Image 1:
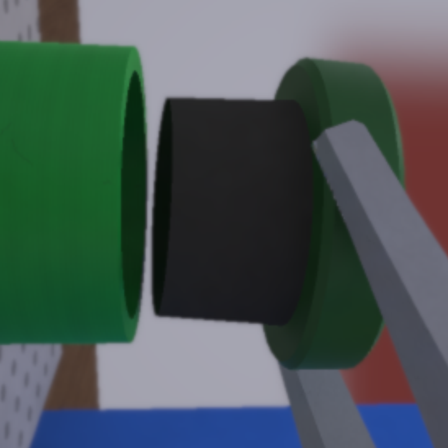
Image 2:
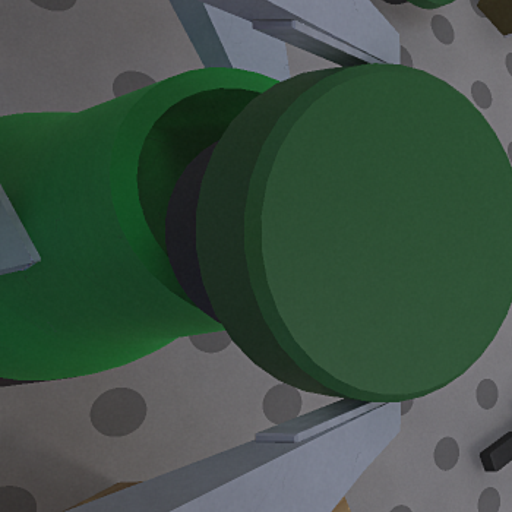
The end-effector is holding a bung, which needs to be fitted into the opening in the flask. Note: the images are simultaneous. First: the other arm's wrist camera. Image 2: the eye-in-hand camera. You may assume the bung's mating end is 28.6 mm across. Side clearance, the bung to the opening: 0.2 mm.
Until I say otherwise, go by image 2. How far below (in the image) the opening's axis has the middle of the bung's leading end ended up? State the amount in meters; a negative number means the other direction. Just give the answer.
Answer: 0.005
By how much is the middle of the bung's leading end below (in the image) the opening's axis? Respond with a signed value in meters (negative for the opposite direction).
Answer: 0.005
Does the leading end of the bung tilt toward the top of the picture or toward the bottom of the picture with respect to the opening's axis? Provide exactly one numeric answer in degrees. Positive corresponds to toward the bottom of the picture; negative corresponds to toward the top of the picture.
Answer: -9
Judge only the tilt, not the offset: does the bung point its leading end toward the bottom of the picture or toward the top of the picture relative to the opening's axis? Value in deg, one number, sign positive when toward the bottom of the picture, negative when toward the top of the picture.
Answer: -9
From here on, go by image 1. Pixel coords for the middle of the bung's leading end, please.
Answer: x=160, y=206
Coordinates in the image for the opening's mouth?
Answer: x=135, y=195
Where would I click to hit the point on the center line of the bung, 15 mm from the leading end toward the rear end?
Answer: x=278, y=212
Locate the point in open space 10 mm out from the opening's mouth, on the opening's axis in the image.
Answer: x=221, y=196
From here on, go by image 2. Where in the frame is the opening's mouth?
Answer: x=260, y=195
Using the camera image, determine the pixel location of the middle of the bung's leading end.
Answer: x=277, y=232
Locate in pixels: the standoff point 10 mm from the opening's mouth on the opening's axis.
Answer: x=310, y=182
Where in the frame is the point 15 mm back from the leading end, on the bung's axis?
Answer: x=357, y=233
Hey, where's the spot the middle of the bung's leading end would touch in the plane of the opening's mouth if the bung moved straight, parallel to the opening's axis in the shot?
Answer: x=264, y=235
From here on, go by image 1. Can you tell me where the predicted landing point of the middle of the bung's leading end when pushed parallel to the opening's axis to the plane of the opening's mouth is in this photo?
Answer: x=139, y=206
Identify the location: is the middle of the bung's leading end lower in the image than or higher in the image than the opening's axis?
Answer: Lower
